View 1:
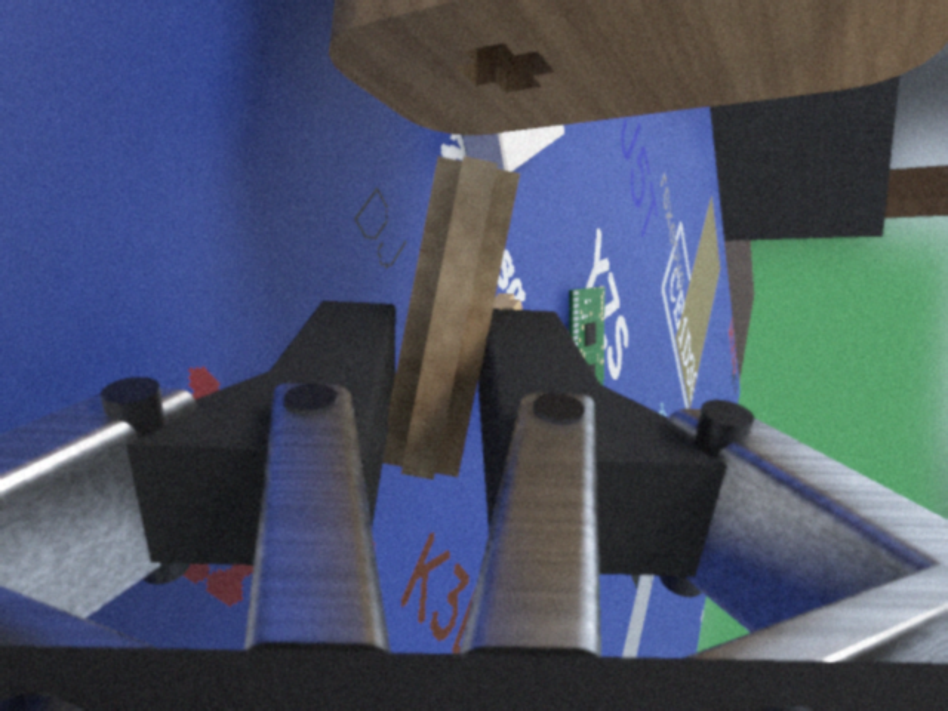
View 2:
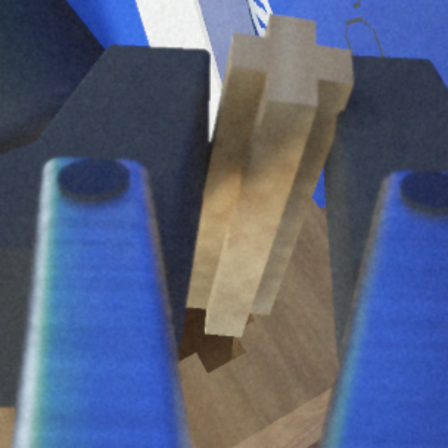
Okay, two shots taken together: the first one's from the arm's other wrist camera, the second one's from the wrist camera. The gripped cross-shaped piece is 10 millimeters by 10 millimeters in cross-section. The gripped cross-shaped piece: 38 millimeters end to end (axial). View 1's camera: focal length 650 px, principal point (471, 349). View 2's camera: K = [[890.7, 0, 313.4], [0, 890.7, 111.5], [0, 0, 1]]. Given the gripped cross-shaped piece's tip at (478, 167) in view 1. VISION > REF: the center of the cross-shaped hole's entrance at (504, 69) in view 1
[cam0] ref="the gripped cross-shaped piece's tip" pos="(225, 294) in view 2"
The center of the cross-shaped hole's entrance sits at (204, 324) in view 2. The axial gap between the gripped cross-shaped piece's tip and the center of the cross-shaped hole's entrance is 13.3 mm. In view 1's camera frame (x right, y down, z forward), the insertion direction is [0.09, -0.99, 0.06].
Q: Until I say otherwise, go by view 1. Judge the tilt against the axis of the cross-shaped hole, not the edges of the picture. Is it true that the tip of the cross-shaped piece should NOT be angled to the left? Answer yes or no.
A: no
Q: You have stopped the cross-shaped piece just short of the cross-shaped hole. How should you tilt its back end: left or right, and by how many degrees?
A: Right, 6°
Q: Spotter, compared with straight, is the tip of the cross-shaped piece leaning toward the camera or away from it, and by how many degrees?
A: Toward the camera, 8°
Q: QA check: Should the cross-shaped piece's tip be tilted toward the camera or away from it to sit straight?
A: The tip should be tilted 8° away from the camera.
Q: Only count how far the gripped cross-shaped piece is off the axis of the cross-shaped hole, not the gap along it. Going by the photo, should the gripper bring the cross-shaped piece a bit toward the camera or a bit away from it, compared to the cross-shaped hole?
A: A bit away from the camera, 2 mm.
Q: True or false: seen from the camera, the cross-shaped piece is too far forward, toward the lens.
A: True
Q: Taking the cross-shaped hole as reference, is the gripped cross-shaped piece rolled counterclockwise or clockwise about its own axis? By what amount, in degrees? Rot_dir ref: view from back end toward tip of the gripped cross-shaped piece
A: 33° clockwise
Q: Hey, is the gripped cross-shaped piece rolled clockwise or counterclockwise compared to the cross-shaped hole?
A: clockwise
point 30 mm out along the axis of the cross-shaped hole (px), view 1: (482, 307)
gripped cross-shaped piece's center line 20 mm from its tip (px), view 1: (446, 329)
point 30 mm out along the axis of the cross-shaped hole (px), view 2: (210, 211)
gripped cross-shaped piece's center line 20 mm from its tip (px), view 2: (256, 187)
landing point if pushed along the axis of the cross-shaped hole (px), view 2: (221, 336)
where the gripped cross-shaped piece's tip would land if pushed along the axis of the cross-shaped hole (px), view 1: (488, 61)
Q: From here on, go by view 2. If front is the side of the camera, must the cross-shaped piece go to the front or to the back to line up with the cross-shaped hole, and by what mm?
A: To the back, 2 mm.
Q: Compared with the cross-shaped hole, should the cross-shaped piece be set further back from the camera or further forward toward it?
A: Further back
